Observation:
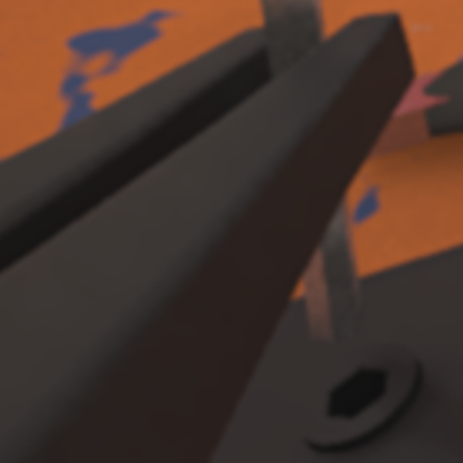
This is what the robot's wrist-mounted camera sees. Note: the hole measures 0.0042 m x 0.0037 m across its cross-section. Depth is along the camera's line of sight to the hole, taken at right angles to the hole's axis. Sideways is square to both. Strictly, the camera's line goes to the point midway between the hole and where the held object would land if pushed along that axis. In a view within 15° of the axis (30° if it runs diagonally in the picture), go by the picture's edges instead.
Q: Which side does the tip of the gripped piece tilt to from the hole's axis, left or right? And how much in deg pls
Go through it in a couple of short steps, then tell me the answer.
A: Tip at [338, 326]
20 mm back along its center line: [305, 98]
If it were straight, that would be at [202, 142]
The difference has a component of 109.5 px right
At about 18.97 px/mm, that's 109.5 / 18.97 = 5.8 mm
Its tail end leans asin(5.8 / 20) = 17° that way, so its tip points left
=> 17° left
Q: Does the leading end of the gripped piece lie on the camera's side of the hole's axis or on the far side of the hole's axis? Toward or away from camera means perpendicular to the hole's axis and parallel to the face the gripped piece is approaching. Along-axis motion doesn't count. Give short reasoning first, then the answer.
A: Tip at [338, 326], hole at [356, 391]
Gap along the axis ≈ 3.4 mm
Pushed straight in, it lands at [358, 354]
Its miss has a component of 29.7 px away from the camera
Scale that way ≈ 9.53 px/mm
Offset = 29.7 / 9.53 = 3.1 mm
=> far side
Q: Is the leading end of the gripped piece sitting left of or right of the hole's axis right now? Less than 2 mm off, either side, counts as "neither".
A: neither
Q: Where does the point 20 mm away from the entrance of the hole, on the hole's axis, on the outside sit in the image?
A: [222, 214]
